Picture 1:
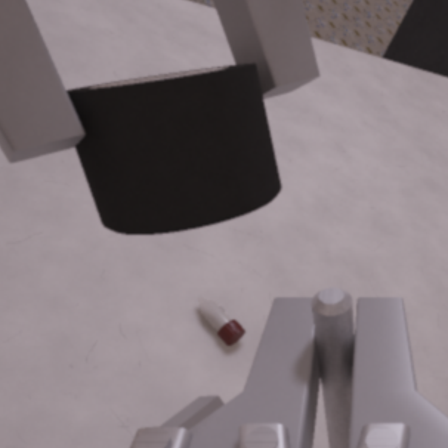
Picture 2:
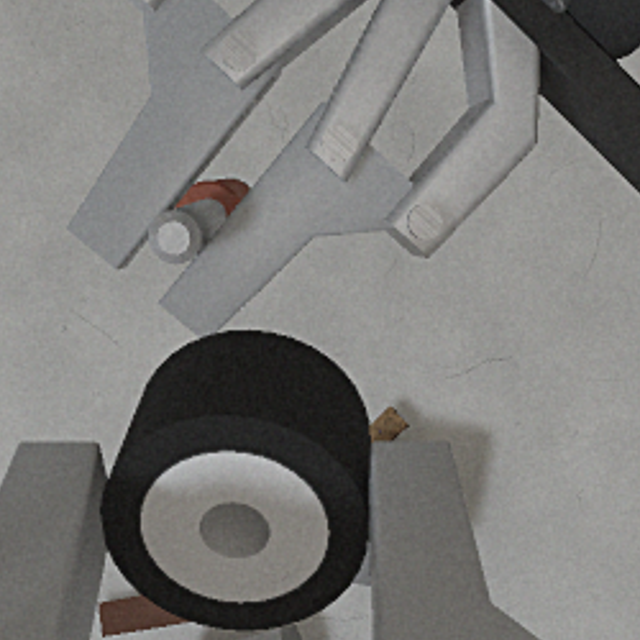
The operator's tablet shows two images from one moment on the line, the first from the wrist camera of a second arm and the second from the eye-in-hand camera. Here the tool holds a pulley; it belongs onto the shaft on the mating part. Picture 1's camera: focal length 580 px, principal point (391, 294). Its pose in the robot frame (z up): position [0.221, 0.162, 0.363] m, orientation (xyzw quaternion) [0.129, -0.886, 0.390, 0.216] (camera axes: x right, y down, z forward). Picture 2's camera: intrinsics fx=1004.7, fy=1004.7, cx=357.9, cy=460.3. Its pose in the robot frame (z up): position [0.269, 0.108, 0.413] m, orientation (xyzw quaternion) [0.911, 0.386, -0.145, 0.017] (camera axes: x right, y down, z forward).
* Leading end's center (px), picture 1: (196, 206)
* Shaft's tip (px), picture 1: (331, 295)
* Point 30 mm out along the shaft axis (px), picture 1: (314, 115)
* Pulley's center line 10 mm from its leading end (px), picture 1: (179, 144)
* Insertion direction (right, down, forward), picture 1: [0.00, 0.75, 0.66]
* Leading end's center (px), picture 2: (254, 432)
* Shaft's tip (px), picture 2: (173, 238)
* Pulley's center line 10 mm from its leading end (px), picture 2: (245, 478)
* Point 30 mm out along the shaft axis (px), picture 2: (142, 257)
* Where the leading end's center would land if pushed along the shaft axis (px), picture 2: (256, 413)
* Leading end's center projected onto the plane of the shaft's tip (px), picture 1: (208, 254)

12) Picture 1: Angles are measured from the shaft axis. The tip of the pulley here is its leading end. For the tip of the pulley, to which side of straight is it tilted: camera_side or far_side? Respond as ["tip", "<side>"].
["tip", "camera_side"]

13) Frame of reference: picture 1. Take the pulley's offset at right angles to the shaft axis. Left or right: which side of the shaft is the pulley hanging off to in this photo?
left

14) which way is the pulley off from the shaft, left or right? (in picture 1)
left

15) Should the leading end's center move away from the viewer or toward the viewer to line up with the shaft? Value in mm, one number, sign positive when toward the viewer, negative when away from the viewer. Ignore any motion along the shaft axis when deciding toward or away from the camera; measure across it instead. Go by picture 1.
16

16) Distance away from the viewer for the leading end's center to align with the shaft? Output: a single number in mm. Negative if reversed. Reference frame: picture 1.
-16
